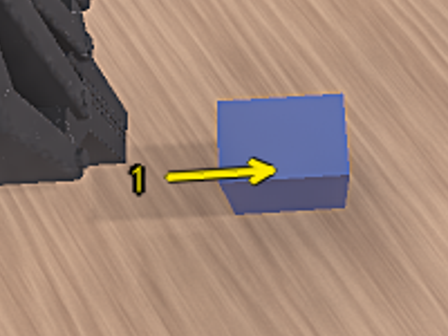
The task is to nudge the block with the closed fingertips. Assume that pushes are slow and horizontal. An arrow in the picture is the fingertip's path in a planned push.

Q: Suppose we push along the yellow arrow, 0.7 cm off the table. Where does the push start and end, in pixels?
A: From (169, 177) to (270, 170)

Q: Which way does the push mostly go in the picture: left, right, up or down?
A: right

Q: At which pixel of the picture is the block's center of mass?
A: (285, 158)

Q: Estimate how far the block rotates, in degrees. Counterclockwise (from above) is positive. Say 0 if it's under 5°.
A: 0
